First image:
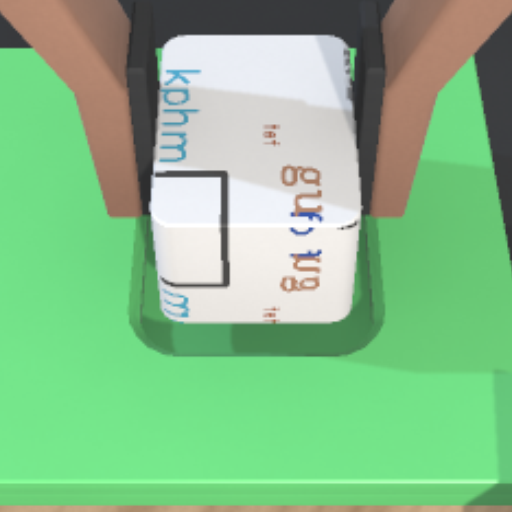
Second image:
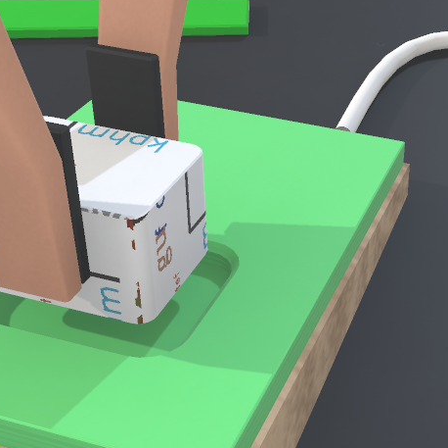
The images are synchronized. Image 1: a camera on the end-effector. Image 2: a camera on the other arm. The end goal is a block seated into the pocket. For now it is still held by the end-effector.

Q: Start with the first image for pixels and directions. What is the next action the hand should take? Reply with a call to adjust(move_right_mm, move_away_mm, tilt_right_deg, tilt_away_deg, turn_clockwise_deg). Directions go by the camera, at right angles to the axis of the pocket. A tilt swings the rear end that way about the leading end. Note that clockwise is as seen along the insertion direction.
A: adjust(0.1, 1.1, 0, 0, 0)
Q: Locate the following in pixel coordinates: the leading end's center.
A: (256, 223)
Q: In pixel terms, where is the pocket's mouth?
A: (256, 228)
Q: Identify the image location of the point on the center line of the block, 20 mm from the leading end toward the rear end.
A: (255, 129)
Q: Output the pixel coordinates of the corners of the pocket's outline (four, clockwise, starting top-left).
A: (153, 126), (359, 126), (377, 347), (135, 347)
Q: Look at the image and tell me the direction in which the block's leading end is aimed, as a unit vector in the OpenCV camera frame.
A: [0.00, 0.67, 0.75]
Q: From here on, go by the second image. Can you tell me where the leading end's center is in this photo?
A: (96, 265)
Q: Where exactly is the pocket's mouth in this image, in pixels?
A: (103, 277)
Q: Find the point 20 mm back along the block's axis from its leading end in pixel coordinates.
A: (83, 169)
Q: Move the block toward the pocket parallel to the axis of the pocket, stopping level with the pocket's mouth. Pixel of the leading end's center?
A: (98, 276)
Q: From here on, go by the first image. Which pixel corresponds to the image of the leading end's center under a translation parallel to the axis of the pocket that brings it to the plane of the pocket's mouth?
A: (256, 234)
